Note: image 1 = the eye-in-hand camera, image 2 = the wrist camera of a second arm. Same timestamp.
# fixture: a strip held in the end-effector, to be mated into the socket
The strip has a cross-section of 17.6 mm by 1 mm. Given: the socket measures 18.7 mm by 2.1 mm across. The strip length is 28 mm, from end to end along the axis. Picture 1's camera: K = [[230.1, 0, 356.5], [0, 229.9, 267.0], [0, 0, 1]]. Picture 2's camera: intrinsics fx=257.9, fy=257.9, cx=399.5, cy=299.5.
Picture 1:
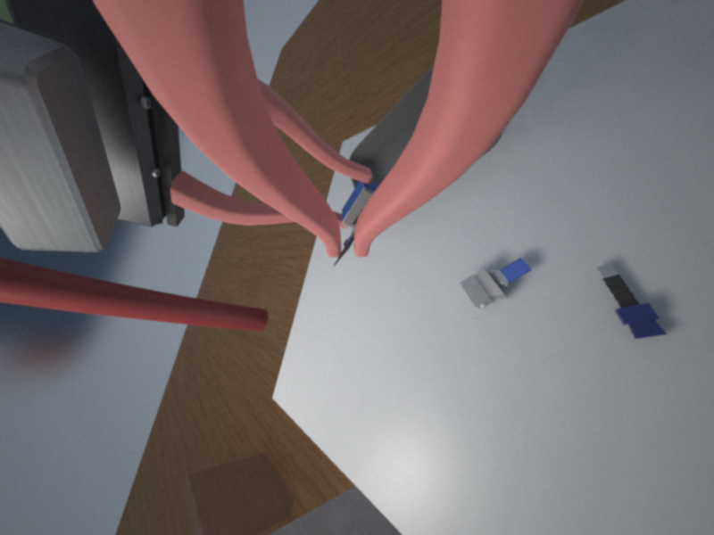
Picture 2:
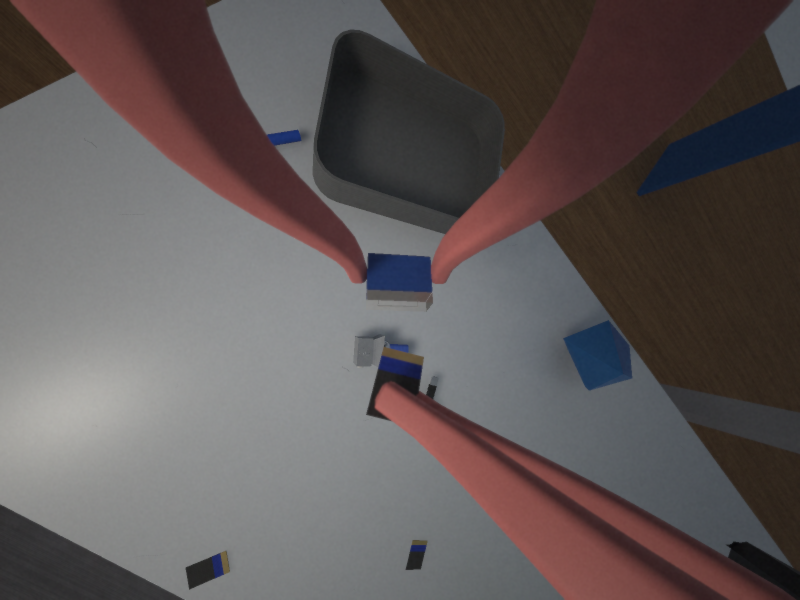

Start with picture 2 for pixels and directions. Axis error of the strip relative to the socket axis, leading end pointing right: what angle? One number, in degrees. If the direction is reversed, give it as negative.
11
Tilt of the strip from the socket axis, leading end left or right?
right
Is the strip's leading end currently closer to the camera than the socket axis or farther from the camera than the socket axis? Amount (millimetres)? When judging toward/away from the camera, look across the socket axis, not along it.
4.0 mm closer
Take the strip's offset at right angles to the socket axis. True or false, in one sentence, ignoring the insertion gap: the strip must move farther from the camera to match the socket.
True, it must move farther from the camera.
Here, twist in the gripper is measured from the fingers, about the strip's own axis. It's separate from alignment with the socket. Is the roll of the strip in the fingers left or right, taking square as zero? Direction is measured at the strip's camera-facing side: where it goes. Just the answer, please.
right
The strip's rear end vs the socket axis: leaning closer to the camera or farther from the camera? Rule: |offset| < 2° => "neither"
closer
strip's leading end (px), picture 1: (358, 227)
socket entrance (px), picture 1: (361, 213)
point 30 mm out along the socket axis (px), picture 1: (363, 240)
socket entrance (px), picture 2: (398, 306)
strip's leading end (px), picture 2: (403, 352)
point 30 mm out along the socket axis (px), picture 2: (398, 372)
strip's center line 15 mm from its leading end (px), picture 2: (396, 386)
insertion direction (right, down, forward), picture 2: [-0.01, -0.94, 0.35]
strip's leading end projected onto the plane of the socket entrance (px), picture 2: (403, 303)
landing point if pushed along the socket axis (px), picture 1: (357, 208)
